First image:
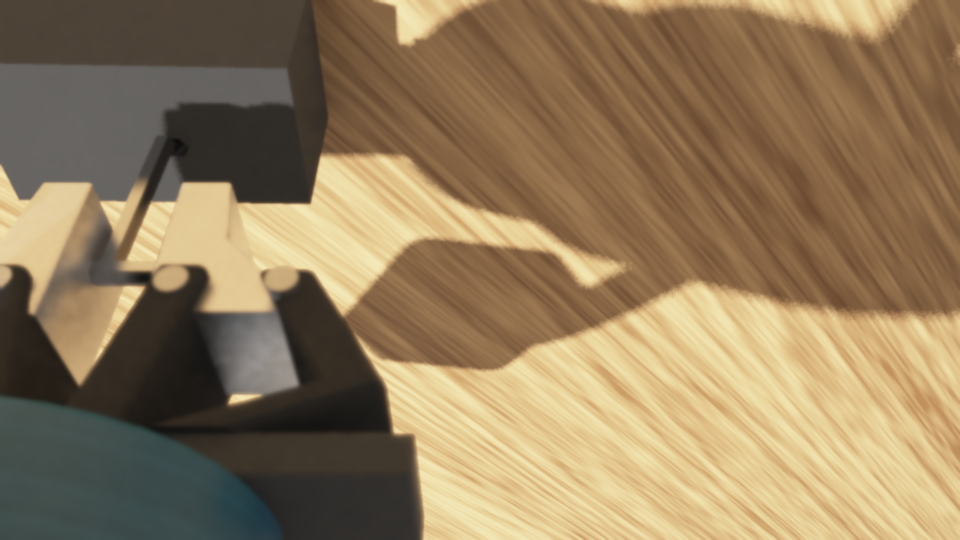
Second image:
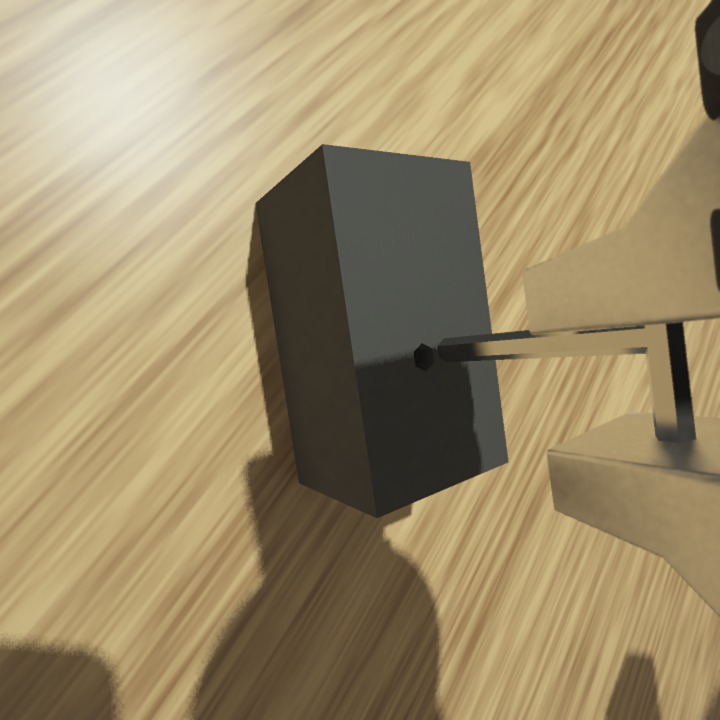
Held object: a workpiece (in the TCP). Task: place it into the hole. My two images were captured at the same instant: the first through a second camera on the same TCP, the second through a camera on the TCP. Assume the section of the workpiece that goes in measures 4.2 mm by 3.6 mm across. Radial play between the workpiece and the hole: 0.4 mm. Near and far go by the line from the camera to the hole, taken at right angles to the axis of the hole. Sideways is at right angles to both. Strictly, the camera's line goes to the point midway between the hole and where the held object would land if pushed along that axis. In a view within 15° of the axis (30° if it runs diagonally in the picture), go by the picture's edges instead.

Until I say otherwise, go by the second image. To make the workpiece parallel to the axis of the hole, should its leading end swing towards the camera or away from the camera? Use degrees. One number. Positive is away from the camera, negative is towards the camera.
+2
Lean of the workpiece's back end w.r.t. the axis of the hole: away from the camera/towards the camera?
away
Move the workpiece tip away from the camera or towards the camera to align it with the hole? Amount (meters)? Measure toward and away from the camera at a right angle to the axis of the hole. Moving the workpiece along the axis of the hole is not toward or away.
0.0028 m towards
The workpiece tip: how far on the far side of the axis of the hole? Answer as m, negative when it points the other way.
+0.0028
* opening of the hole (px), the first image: [175, 147]
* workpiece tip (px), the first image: [165, 142]
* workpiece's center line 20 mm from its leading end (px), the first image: [133, 214]
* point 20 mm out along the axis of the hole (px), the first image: [147, 220]
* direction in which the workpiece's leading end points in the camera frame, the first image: [0.00, -0.71, 0.70]
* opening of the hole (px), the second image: [423, 357]
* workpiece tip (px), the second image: [444, 350]
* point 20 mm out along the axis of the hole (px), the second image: [520, 352]
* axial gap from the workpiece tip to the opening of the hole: 0.0022 m
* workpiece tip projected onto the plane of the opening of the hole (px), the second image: [435, 350]
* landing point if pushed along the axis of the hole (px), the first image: [168, 135]
